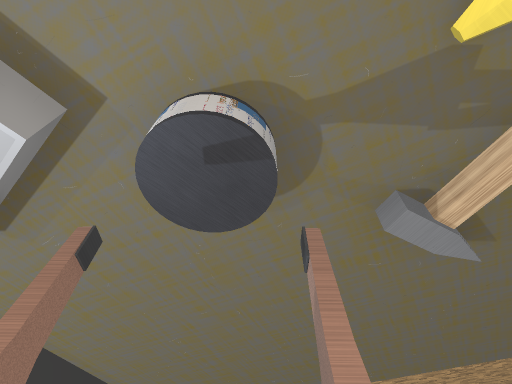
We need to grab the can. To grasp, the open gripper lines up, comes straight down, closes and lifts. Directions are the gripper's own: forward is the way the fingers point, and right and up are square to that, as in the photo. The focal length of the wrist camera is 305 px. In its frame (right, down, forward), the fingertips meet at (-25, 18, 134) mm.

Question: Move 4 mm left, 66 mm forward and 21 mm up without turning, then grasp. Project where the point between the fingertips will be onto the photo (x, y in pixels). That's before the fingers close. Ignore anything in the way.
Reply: (207, 125)

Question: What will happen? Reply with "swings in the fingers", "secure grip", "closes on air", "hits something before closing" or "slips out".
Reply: slips out
